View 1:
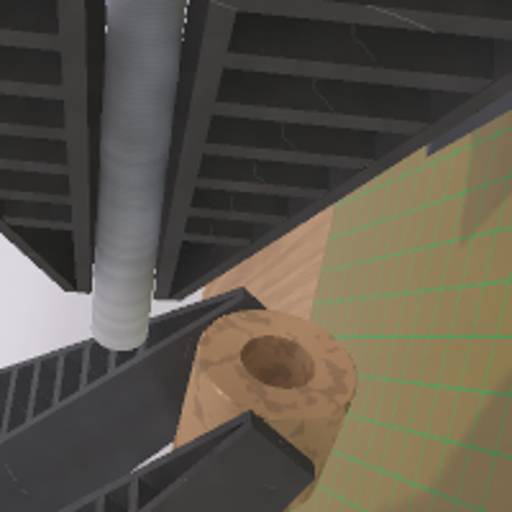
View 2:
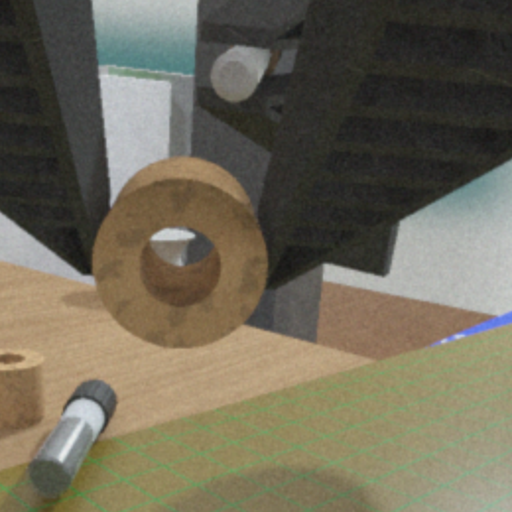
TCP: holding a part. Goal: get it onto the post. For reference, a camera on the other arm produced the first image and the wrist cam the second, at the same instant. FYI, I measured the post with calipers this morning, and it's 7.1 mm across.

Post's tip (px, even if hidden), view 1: (119, 336)
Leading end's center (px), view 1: (278, 361)
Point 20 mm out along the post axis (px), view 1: (111, 430)
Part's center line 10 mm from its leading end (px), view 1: (261, 412)
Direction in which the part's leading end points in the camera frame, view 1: [0.15, -0.68, -0.72]
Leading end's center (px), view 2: (182, 232)
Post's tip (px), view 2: (233, 77)
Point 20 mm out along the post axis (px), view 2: (220, 91)
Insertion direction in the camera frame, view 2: [0.12, -0.44, 0.89]
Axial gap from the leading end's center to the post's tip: 7.9 mm
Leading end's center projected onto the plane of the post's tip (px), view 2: (189, 218)
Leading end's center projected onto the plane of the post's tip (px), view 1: (289, 322)
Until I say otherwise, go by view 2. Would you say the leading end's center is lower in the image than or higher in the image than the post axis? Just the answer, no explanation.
Lower
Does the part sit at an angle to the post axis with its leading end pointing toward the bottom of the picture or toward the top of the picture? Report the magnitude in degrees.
2.9° down
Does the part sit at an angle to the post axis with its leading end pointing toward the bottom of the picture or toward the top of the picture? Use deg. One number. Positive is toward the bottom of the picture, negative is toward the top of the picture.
2.9
